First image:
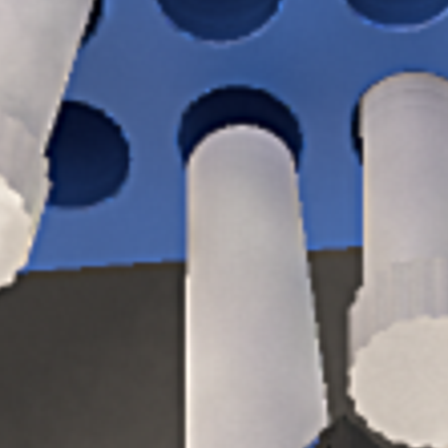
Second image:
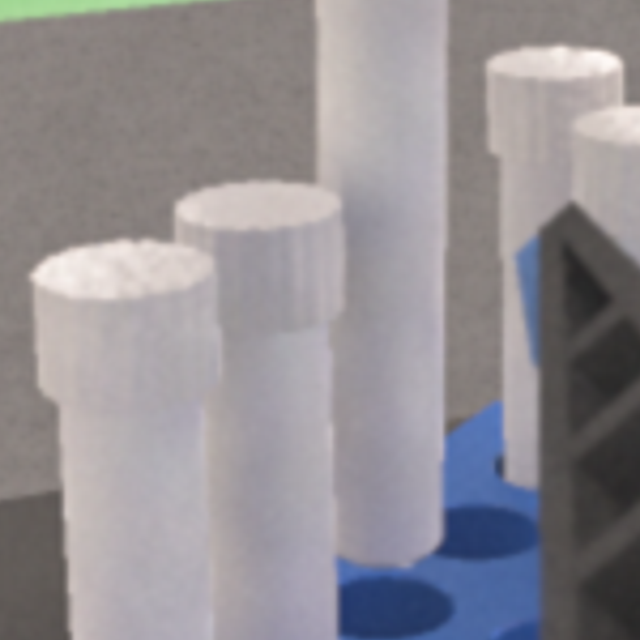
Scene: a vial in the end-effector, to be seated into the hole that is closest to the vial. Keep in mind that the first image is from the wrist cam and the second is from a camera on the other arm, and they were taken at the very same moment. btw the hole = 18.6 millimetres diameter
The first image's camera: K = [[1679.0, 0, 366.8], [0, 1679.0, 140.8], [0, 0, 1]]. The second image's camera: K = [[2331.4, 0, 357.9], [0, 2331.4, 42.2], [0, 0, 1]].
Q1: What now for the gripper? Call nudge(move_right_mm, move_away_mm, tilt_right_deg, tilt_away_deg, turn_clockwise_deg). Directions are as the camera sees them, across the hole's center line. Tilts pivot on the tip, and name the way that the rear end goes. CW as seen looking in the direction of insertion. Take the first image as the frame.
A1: nudge(-0.7, 0.8, -4, 6, 0)
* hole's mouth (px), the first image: (240, 143)
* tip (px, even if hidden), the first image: (241, 172)
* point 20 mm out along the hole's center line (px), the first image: (231, 213)
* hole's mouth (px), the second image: (382, 605)
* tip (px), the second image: (381, 539)
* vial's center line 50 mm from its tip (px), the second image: (381, 181)
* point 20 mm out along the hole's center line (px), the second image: (379, 461)
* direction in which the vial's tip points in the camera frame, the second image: [0.00, 0.94, 0.34]
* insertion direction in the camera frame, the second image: [0.02, 0.97, 0.22]
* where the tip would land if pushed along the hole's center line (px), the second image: (383, 608)
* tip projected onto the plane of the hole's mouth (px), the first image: (245, 139)
